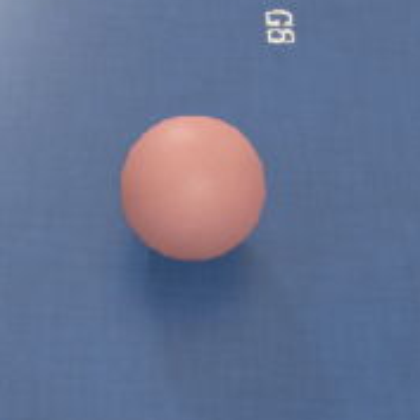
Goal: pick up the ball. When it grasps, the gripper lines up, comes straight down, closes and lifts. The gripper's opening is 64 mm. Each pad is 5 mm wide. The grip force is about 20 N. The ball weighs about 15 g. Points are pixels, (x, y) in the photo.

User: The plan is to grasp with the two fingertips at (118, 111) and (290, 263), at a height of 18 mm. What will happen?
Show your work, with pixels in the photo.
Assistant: Way in: clear.
The fingers overlap it by 18 mm from their tips.
Width at the pads: 36 mm
Once gripped, the pads press on it head-on.
Weight: about 15 g
Center of mass: (192, 188), 2 mm horizontally from the middle of where it's gripped
The pads can hold that.
Answer: It's held firmly, and lifts cleanly.
